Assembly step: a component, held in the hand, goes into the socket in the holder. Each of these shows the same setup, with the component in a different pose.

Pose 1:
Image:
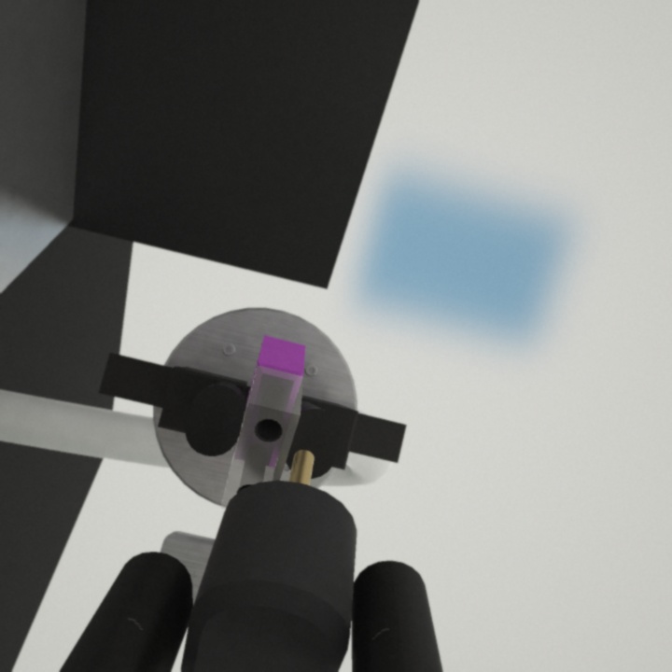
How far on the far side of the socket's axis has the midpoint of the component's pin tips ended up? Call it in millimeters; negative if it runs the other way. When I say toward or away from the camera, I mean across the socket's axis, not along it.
+2

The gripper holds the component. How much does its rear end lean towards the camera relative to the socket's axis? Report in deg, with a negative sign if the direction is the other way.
-5

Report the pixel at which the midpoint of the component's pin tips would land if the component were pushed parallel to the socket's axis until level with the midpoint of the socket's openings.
(296, 473)

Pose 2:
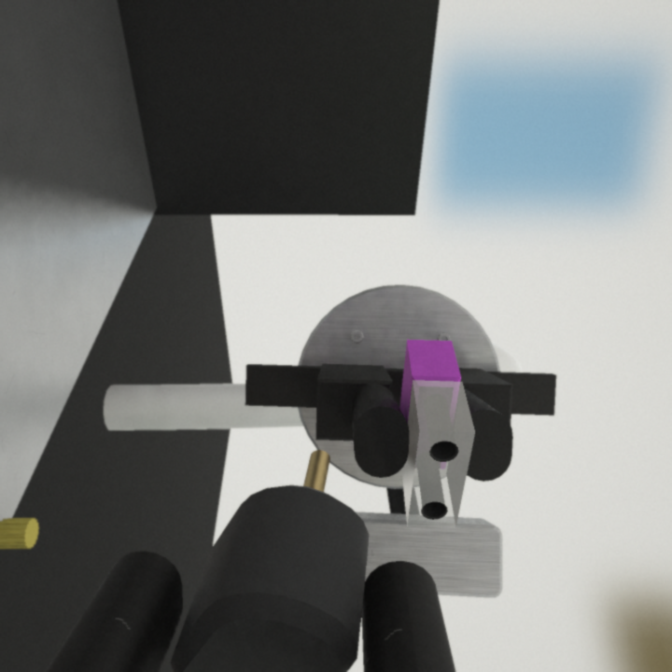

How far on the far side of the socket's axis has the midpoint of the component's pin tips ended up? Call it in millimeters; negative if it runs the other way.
-3

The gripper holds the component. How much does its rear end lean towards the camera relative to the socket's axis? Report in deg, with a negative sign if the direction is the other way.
0

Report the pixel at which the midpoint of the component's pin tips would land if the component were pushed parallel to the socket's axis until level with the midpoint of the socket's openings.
(302, 476)

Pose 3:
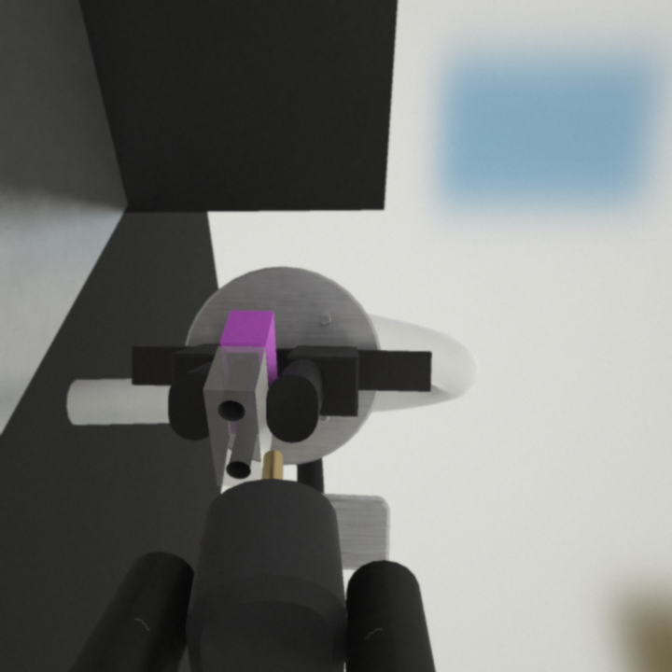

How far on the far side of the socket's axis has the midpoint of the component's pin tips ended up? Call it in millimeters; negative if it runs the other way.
+3

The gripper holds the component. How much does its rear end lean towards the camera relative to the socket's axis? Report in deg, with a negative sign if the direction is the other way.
+6

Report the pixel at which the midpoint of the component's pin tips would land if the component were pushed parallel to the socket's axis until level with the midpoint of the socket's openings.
(278, 457)

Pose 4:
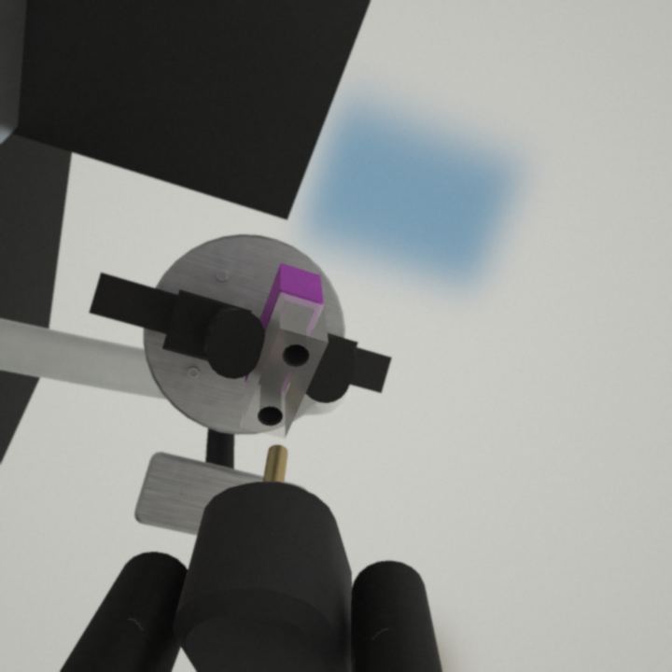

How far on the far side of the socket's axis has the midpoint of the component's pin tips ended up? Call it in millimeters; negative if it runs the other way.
+13

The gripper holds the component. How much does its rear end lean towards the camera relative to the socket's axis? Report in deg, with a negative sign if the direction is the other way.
-1

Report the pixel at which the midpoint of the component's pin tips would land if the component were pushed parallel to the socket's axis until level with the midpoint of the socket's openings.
(288, 427)

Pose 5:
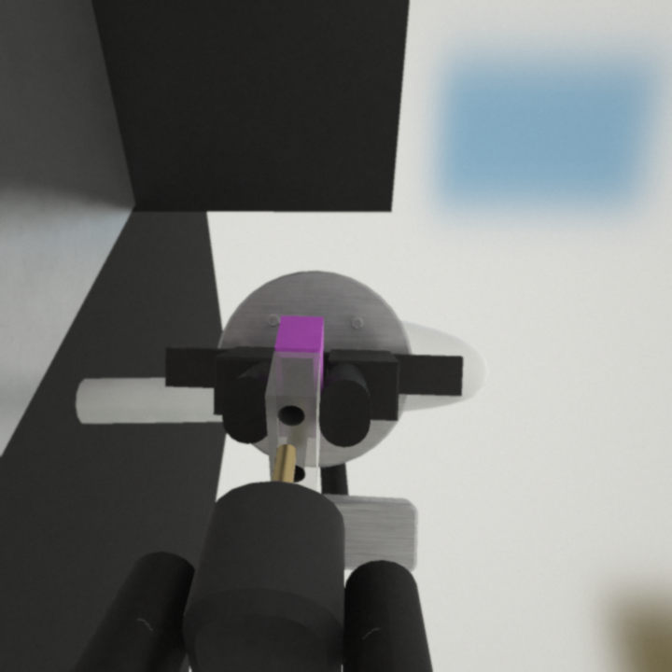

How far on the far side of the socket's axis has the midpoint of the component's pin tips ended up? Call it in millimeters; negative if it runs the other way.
0

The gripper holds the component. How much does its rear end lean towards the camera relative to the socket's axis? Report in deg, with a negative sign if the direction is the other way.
0

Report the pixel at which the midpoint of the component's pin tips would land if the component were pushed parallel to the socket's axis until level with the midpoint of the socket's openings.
(292, 445)
